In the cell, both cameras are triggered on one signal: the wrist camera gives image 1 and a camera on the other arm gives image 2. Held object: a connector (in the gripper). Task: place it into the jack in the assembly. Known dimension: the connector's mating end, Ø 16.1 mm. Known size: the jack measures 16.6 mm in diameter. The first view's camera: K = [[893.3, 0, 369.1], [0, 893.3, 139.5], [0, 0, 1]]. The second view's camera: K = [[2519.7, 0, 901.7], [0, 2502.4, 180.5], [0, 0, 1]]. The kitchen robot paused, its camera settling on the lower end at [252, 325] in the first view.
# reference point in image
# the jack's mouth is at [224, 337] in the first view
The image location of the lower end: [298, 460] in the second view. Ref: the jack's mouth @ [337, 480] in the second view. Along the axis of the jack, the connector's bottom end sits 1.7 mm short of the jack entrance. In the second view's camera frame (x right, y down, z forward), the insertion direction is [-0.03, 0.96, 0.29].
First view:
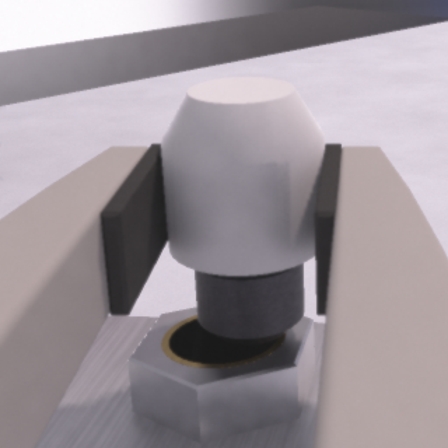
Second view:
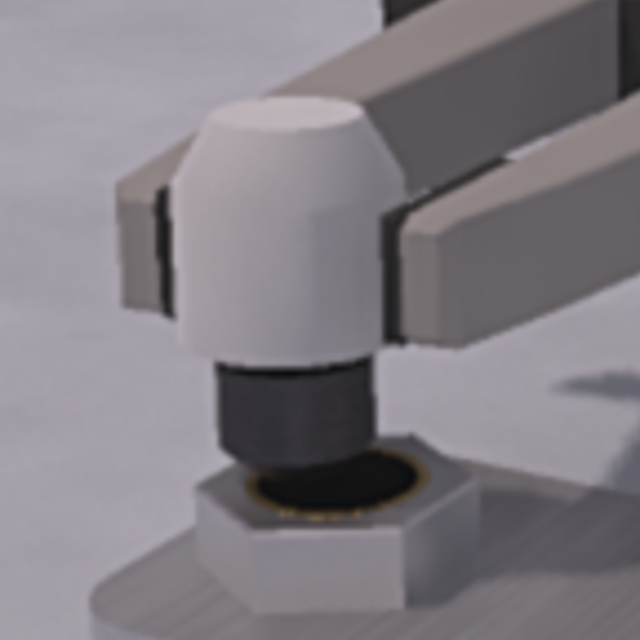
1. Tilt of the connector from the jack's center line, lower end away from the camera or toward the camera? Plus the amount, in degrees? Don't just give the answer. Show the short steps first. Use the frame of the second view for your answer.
If it were straight, the connector would be seen about 67° from end-on
It's seen about 70° from end-on
Its back end leans 70 - 67 = 3° away from the camera, so its lower end points toward the camera
Answer: 3 degrees toward

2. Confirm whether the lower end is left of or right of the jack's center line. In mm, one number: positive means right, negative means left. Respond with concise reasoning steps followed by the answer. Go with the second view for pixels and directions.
Lower end at [298, 460], jack at [337, 480]
Gap along the axis ≈ 1.7 mm
Pushed straight in, it lands at [299, 475]
Its miss has a component of 38.3 px left
Scale that way ≈ 9.96 px/mm
Offset = 38.3 / 9.96 = 3.8 mm
Answer: -3.8

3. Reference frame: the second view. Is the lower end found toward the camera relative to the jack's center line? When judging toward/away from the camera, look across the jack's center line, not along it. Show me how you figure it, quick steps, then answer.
The second view: lower end at [298, 460], jack at [337, 480]
The first view: lower end at [252, 325], jack at [224, 337]
Let g be the gap along the axis, d the offset away from the second view's camera, and s the offset to the right in the second view
s ≈ -3.8 mm
In the second view it looks 2.3 mm out along the axis: 0.92 g + 0.4 d = 2.3
In the first view it looks 1.3 mm out along the axis: 0.89 g - 0.43 d - 0.15 s = 1.3
Solving: g = 1.7 mm, d = 1.8 mm
Answer: no
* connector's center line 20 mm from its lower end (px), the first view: [246, 202]
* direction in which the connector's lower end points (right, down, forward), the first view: [0.00, 0.95, 0.31]
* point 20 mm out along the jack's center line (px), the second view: [331, 298]
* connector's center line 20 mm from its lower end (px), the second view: [292, 275]
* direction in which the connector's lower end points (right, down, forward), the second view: [-0.03, 0.97, 0.24]
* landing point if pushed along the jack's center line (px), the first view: [252, 335]

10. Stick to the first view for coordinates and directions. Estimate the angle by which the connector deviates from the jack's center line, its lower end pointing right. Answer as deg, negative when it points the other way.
-1

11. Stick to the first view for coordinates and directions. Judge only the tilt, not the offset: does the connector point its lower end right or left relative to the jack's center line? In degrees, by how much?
1 degree left
